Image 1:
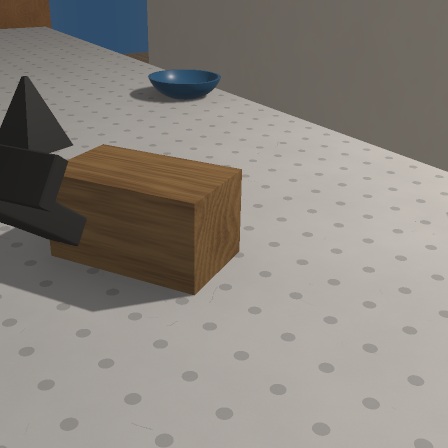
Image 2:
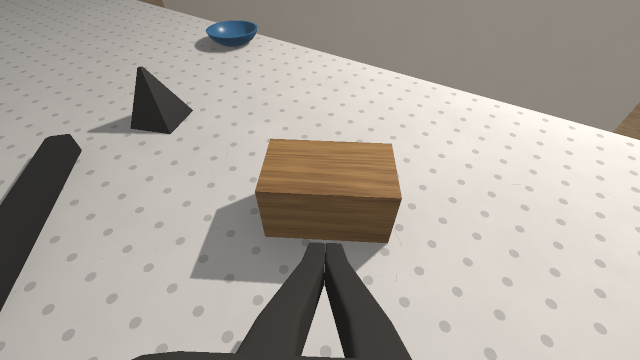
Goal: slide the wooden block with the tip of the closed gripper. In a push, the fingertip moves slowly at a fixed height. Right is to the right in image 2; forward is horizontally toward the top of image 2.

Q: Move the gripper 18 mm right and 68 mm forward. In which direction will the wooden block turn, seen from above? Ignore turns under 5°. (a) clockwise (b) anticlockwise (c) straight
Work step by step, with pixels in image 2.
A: The push goes from (324, 255) to (348, 170).
In image 2, it goes mostly up.
The center of mass is at (328, 190). Projected to the push's height, it's at (329, 172).
The push's line passes right of the center of mass.
Pushing up, right of the center of mass, turns it counterclockwise.
Answer: b
